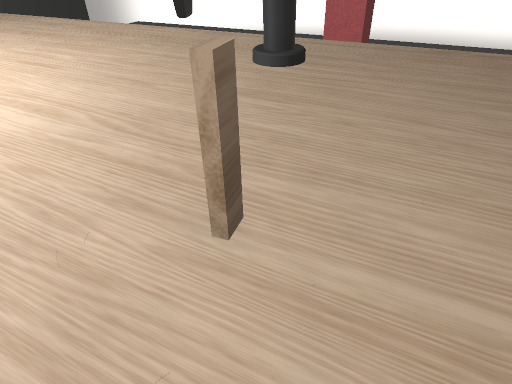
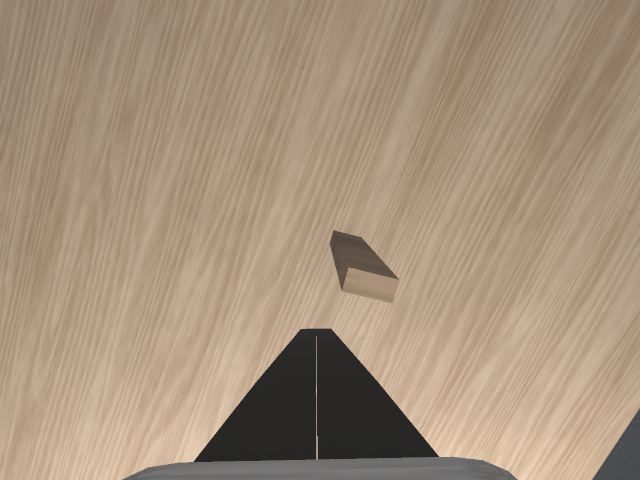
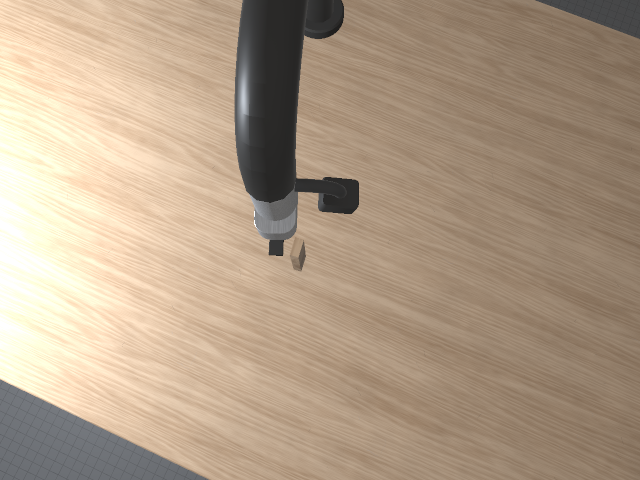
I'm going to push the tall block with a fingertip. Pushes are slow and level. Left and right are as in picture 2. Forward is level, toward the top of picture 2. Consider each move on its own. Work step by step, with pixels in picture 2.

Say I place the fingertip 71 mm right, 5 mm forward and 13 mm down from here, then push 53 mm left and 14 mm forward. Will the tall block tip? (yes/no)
Center of mass: [354, 256]
Path: [455, 309] to [353, 284]
The push is 113 mm up, and the edge of the base is 13 mm past the center of mass.
Tipping takes table friction over about 0.1, and most tables have more.
Answer: yes

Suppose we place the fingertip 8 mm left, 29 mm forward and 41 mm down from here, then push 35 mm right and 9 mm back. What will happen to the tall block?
Center of mass: [354, 256]
Path: [302, 252] to [362, 267]
The push is 86 mm up, and the edge of the base is 13 mm past the center of mass.
Tipping takes table friction over about 0.2, and most tables have more.
Answer: It starts to tip over.
